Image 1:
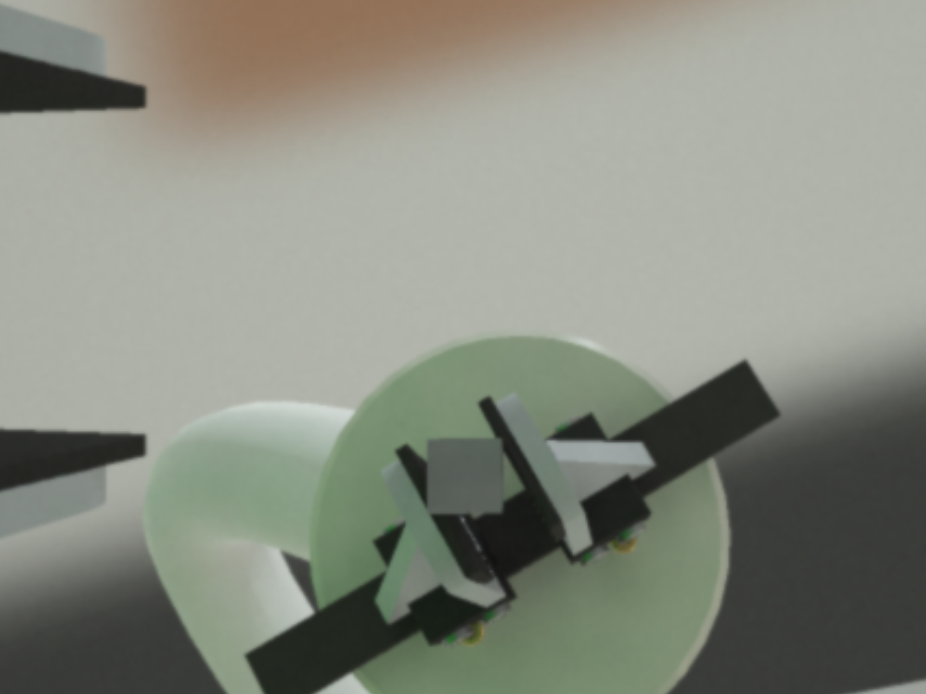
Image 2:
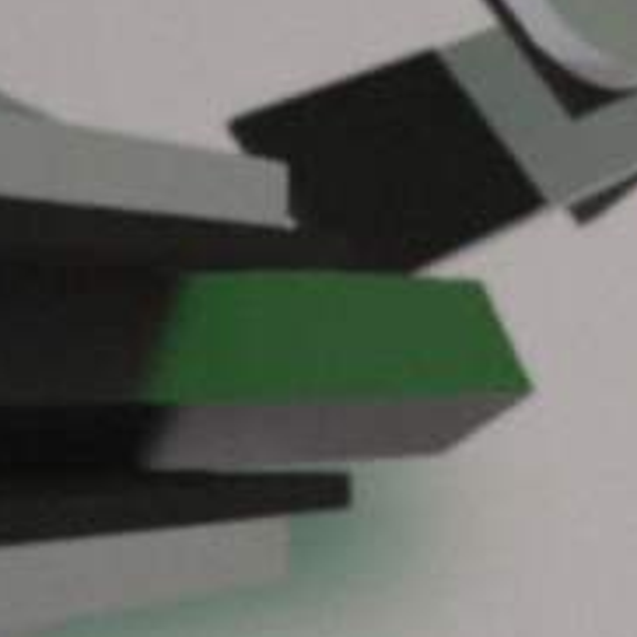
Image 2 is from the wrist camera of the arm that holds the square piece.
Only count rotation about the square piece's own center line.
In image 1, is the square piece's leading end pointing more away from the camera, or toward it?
toward

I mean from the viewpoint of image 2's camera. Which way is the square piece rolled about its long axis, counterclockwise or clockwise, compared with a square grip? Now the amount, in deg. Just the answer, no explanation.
counterclockwise, 29°
